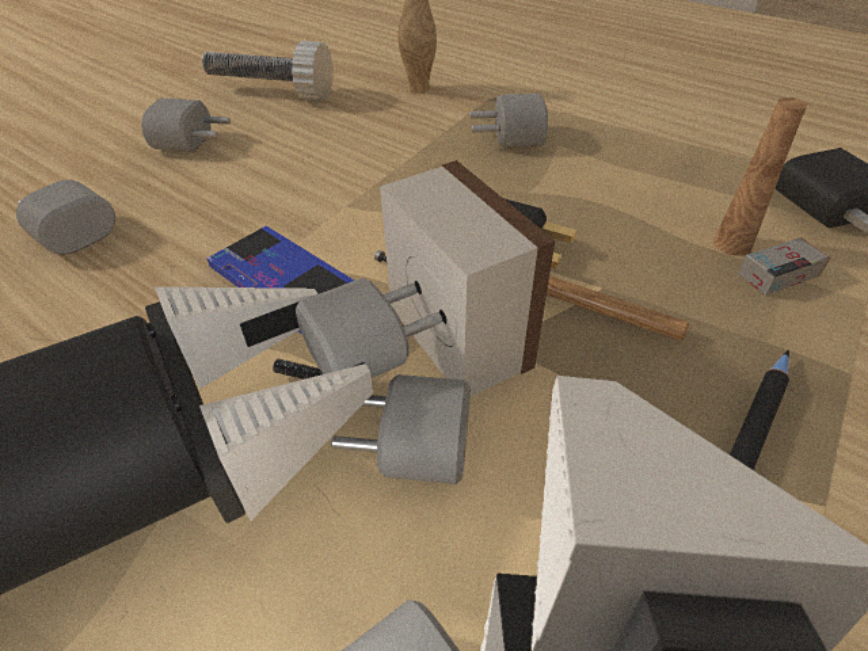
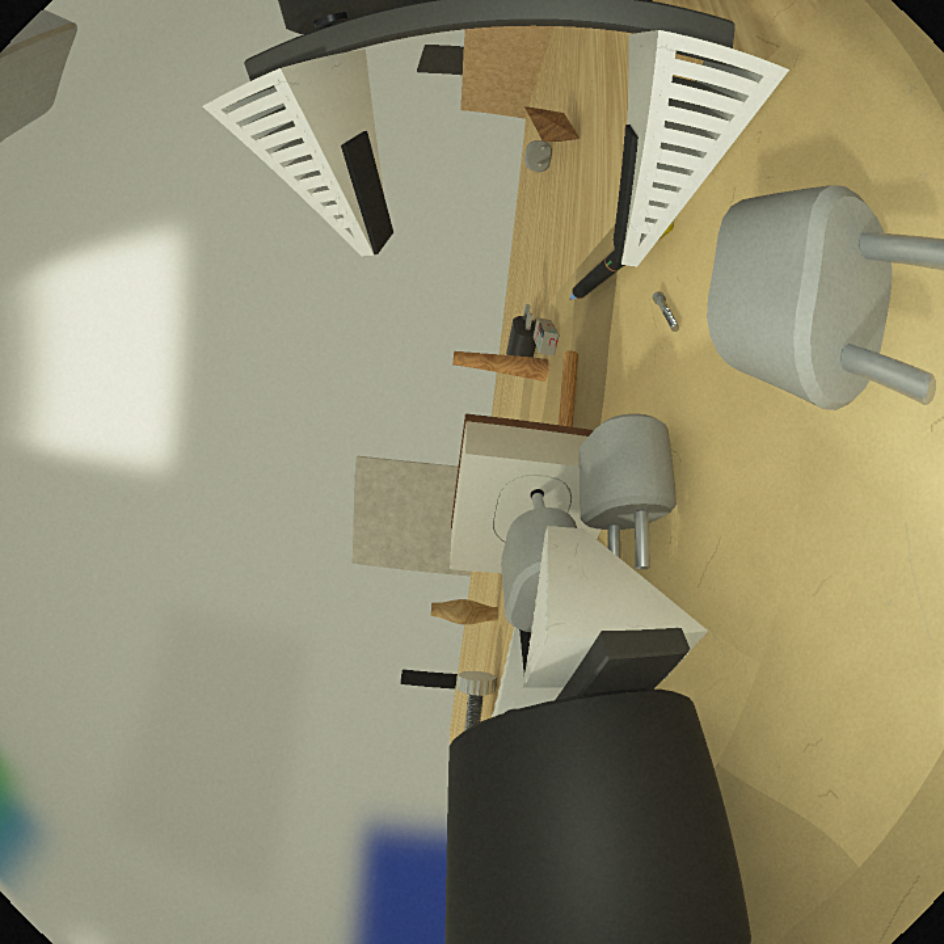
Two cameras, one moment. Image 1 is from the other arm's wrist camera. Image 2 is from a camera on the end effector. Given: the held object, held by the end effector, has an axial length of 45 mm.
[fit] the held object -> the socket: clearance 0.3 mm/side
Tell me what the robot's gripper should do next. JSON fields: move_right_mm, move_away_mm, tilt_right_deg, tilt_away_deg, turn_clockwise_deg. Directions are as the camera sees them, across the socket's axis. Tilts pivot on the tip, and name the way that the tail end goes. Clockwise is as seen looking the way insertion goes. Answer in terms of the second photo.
{"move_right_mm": 0.2, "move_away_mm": 0.0, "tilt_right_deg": 0, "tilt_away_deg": 0, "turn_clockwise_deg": 0}

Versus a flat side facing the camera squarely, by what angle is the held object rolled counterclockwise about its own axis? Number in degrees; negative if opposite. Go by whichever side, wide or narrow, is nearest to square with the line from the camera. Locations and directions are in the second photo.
-21
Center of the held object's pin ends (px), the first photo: (427, 302)
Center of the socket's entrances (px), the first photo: (430, 301)
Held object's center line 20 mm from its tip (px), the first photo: (379, 321)
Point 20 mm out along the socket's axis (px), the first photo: (382, 320)
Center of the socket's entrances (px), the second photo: (532, 513)
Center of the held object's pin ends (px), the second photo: (531, 515)
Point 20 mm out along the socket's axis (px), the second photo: (538, 547)
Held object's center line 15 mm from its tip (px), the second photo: (536, 540)
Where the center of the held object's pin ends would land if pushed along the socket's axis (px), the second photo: (531, 513)
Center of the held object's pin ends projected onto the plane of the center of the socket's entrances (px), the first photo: (430, 301)

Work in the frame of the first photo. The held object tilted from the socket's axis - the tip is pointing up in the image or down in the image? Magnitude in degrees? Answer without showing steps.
0°
